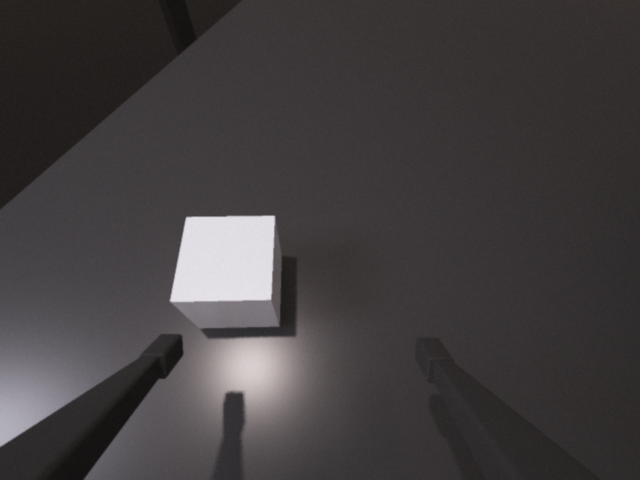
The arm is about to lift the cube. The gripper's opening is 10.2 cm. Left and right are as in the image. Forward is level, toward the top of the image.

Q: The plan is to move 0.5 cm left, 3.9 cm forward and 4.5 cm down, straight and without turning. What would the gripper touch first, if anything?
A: The cube

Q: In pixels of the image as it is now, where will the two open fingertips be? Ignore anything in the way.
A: [212, 296] and [380, 298]

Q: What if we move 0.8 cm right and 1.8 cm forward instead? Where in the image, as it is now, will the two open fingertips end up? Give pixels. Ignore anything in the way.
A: [208, 305] and [427, 308]

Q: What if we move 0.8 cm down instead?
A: [189, 349] and [410, 352]
